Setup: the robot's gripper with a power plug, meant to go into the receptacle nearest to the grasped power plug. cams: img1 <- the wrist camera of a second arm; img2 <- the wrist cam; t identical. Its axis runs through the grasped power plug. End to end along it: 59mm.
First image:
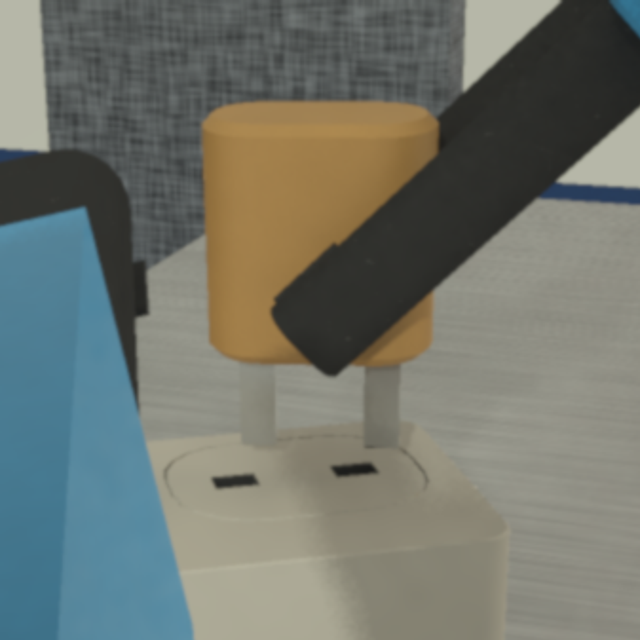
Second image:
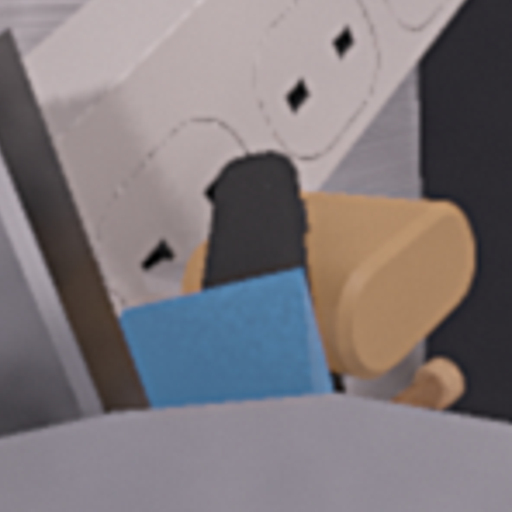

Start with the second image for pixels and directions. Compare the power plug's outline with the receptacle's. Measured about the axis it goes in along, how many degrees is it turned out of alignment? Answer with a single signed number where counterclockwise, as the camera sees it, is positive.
-19 degrees
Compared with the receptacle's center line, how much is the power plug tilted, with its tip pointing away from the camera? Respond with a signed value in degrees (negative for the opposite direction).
1
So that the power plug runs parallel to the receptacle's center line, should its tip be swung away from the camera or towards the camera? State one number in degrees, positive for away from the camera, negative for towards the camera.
-1
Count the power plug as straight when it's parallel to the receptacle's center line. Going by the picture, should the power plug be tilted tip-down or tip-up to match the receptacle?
tip-up
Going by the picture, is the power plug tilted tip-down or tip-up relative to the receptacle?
tip-down
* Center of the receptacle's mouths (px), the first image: [295, 475]
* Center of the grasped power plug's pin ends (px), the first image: [320, 443]
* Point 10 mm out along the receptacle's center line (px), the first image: [294, 423]
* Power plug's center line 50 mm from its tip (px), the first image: [319, 168]
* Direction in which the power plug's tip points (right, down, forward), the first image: [0.02, 0.90, 0.43]
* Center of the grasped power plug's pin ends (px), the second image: [193, 250]
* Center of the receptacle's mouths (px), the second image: [189, 223]
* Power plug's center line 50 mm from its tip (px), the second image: [375, 281]
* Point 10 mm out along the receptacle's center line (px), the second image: [219, 229]
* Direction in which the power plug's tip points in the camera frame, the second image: [-0.75, -0.08, 0.66]
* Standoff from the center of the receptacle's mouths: 4.8 mm
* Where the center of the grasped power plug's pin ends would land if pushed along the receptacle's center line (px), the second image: [179, 246]
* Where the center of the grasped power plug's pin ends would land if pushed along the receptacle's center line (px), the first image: [320, 468]
